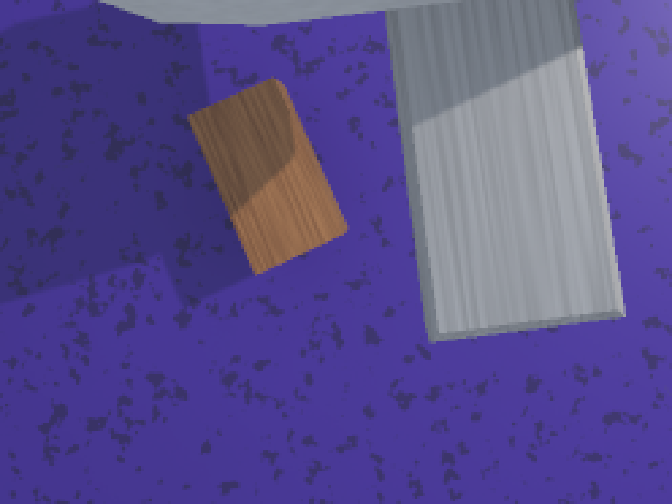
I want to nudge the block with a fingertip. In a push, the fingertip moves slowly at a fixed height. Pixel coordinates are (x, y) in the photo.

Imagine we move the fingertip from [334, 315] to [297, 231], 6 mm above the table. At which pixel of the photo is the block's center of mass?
[270, 174]

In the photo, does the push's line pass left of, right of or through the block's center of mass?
Through it

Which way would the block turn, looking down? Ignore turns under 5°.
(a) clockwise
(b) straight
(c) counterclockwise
b
